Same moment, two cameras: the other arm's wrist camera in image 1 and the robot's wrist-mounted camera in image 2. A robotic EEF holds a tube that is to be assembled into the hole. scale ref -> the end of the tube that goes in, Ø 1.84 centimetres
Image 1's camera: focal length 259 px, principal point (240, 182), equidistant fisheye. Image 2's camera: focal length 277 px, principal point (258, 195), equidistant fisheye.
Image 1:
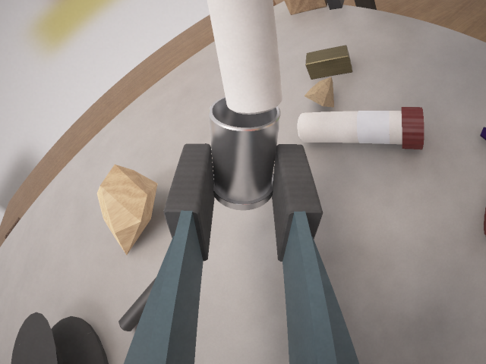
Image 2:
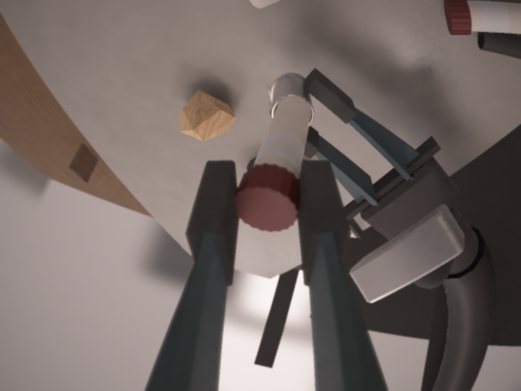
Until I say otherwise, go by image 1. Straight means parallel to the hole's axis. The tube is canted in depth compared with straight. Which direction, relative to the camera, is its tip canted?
Toward the camera
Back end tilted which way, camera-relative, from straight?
Away from the camera.
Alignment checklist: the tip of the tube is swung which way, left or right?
right
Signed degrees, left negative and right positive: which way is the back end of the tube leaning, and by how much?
-9°
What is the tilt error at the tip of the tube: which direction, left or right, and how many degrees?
Right, 9°
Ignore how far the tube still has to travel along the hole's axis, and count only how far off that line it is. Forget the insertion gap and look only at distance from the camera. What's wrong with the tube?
Too far from the camera.
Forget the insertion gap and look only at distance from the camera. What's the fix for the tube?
Move it toward the camera.
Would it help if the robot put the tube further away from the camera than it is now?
No
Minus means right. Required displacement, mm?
3.2 mm
